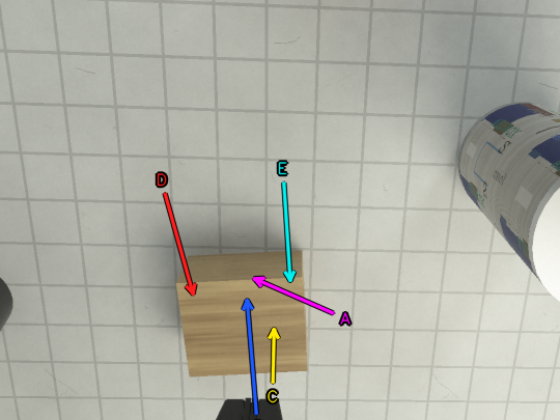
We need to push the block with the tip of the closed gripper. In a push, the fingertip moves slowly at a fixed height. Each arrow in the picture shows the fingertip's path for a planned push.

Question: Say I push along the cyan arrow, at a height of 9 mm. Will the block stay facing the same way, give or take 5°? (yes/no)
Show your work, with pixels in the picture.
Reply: The push goes from (283, 183) to (290, 280).
In the picture, it goes mostly down.
The center of mass is at (246, 312). Projected to the push's height, it's at (248, 304).
The push's line passes right of the center of mass.
Pushing down, right of the center of mass, turns it clockwise.
Answer: no
